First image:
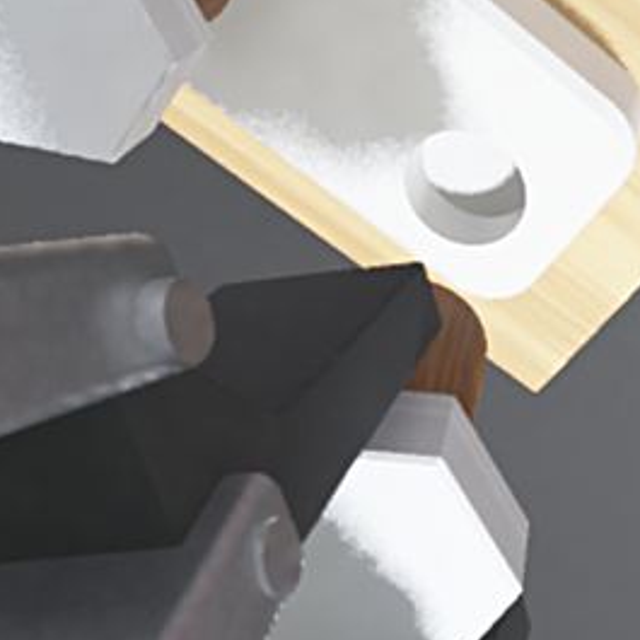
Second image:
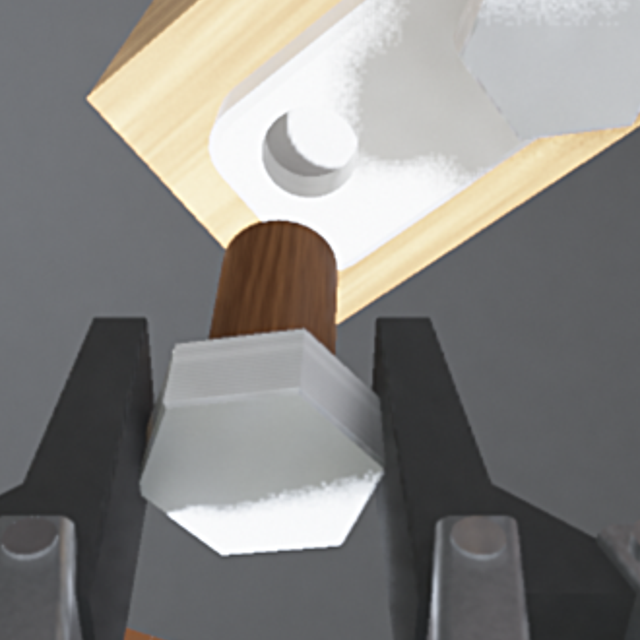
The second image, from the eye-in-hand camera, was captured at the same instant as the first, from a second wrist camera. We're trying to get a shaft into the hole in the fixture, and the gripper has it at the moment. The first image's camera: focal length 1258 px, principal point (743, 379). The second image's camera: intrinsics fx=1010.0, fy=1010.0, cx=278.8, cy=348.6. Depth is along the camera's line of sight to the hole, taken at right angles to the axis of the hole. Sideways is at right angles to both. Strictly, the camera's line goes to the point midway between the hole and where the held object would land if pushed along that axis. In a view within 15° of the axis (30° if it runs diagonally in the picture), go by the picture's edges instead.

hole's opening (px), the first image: (465, 190)
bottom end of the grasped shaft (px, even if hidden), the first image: (412, 339)
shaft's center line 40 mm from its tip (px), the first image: (342, 574)
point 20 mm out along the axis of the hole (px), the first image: (424, 257)
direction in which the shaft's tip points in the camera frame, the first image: [-0.08, -0.51, 0.86]
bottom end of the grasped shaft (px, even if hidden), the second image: (280, 263)
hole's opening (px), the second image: (309, 153)
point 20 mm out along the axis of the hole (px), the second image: (304, 202)
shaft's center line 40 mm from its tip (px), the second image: (257, 475)
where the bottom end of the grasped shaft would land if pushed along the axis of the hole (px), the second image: (293, 166)
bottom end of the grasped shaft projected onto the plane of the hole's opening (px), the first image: (487, 206)
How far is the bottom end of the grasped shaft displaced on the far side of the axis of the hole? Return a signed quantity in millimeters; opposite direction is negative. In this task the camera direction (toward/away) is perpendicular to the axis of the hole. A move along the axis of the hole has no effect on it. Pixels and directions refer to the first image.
0
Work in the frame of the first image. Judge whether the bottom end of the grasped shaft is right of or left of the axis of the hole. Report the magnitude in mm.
right, 3 mm
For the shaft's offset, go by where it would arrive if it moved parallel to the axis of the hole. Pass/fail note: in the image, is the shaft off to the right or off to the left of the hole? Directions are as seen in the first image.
Off to the right
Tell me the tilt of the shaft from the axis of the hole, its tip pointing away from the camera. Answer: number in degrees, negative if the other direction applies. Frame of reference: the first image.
5
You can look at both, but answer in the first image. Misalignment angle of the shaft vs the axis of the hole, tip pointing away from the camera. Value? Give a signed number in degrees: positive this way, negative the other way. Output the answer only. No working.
5
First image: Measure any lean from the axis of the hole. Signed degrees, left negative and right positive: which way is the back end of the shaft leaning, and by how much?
+6°
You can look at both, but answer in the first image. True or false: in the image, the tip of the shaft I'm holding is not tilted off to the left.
False
